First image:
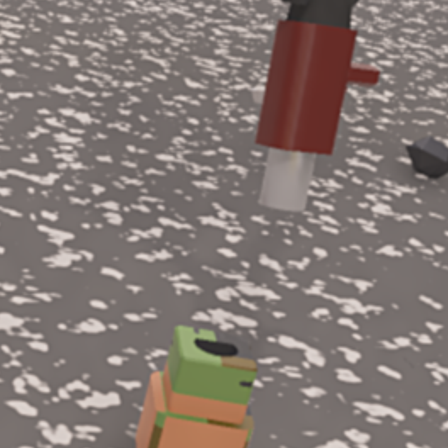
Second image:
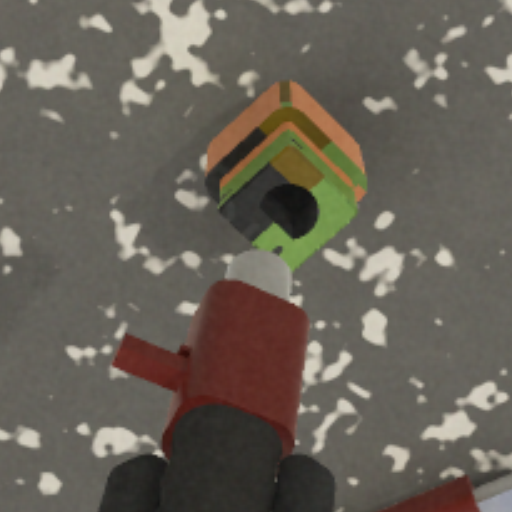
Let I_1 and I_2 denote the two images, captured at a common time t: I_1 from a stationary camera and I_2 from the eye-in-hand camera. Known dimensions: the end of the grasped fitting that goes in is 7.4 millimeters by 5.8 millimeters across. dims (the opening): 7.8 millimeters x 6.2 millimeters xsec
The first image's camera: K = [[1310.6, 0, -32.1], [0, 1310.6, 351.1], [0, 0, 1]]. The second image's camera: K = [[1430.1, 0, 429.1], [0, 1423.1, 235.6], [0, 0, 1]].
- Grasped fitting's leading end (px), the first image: [281, 206]
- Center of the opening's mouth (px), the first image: [216, 346]
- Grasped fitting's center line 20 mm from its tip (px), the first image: [306, 83]
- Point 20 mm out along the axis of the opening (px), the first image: [245, 239]
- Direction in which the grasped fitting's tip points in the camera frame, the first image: [-0.13, 0.96, 0.27]
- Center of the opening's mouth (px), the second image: [288, 212]
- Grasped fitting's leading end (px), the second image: [259, 276]
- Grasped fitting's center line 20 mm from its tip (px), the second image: [238, 385]
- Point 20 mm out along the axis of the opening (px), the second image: [293, 274]
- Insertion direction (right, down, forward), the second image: [-0.12, -0.38, 0.92]
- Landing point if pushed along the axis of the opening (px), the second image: [257, 193]
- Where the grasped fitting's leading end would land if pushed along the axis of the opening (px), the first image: [241, 348]
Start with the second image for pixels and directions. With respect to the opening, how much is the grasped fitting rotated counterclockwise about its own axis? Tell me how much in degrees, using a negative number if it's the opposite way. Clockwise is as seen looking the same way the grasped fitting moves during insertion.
20
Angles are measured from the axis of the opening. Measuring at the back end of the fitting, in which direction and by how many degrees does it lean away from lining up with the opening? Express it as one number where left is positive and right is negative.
+7°
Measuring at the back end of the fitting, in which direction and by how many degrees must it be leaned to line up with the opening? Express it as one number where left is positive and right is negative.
-7°
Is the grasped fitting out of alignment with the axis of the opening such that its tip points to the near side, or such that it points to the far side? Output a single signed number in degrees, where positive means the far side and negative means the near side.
-9
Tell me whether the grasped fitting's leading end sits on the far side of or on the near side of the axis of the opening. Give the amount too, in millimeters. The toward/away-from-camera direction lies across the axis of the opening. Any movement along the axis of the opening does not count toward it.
3 mm to the near side
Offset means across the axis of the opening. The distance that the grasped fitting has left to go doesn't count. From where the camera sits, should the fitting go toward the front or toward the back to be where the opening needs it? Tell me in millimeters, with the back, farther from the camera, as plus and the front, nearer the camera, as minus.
+3 mm
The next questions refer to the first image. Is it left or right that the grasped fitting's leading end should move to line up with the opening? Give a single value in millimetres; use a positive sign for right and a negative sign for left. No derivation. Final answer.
-4
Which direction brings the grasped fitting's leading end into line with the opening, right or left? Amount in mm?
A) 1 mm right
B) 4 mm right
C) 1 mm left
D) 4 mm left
D
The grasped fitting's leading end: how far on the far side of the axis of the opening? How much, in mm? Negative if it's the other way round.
2
